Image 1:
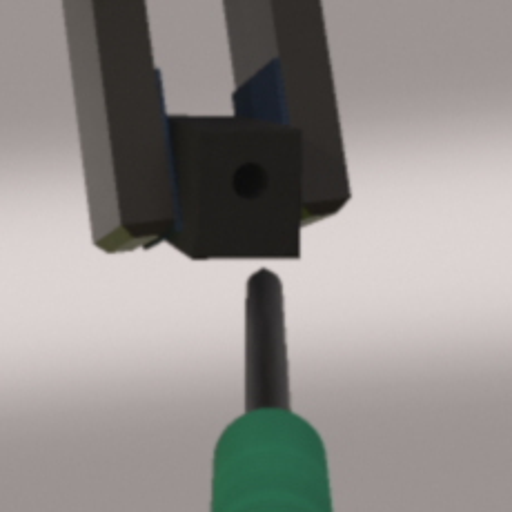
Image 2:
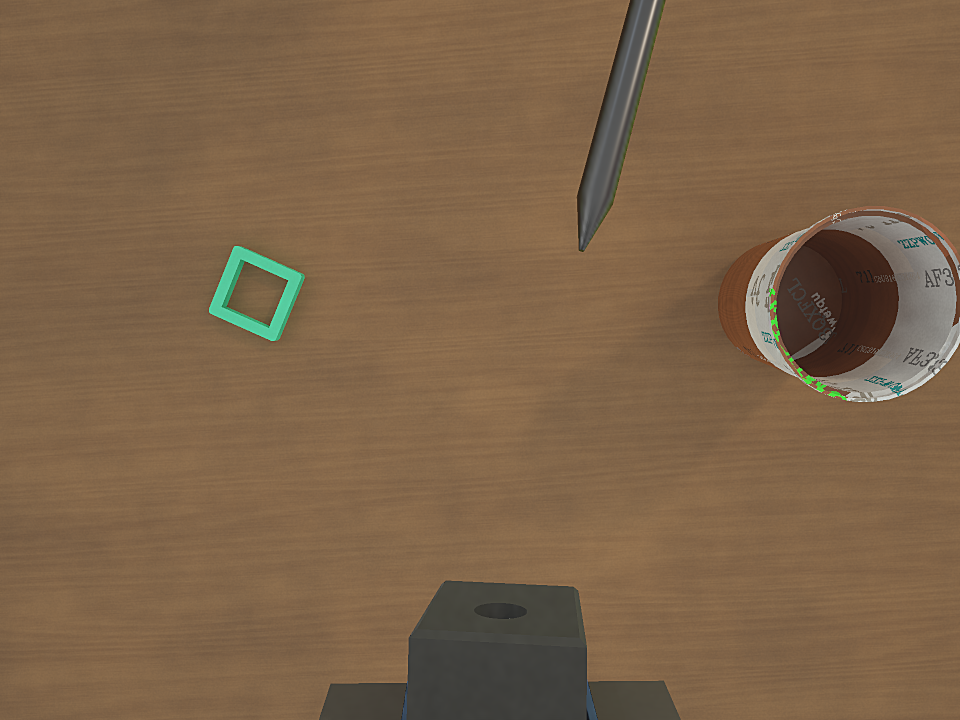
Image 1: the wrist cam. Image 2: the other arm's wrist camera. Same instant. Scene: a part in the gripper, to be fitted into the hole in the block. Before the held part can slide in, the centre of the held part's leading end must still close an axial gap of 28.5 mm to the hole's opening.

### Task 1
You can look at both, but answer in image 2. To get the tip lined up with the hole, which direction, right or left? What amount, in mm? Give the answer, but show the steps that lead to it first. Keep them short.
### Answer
Tip at (581, 250), hole at (500, 610)
Gap along the axis ≈ 28.5 mm
Pushed straight in, it lands at (577, 595)
Its miss has a component of 76.9 px right
Scale that way ≈ 12.86 px/mm
Offset = 76.9 / 12.86 = 6.0 mm
Final answer: Left, 6.0 mm
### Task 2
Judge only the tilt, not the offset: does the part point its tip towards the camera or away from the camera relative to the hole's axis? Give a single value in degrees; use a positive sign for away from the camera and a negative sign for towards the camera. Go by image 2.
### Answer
-10
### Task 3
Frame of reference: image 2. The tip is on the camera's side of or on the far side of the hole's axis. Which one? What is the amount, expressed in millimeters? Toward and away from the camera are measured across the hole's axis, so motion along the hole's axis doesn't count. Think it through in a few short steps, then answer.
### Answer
Image 2: tip at (581, 250), hole at (500, 610)
Image 1: tip at (263, 269), hole at (250, 181)
Let g be the gap along the axis, d the offset away from image 2's camera, and s the offset to the right in image 2
s ≈ 6.0 mm
In image 2 it looks 28.6 mm out along the axis: 0.96 g + 0.28 d - 0.02 s = 28.6
In image 1 it looks 6.9 mm across the axis (down is positive): 0.94 d + 0.35 s = 6.9
Solving: g = 28.4 mm, d = 5.1 mm
Final answer: Far side, 5.1 mm
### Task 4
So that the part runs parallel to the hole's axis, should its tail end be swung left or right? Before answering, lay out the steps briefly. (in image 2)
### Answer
Tip at (581, 250)
20 mm back along its center line: (634, 49)
If it were straight, that would be at (583, 20)
The difference has a component of 54.9 px right
At about 11.53 px/mm, that's 54.9 / 11.53 = 4.8 mm
Its tail end leans asin(4.8 / 20) = 14° that way, so its tip points left
Final answer: Left
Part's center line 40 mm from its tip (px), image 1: (270, 474)
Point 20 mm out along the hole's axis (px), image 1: (303, 201)
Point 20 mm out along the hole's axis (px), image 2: (505, 344)
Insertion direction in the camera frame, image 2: [-0.02, 1.00, -0.06]
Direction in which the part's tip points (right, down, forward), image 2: [-0.27, 0.94, -0.21]
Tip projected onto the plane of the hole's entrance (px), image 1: (195, 229)
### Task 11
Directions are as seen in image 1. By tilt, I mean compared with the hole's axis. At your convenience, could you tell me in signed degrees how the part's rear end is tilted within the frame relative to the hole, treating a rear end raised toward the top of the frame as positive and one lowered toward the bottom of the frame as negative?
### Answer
-10°
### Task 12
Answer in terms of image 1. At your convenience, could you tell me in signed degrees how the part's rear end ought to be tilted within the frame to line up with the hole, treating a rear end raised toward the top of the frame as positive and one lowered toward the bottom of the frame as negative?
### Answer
+10°
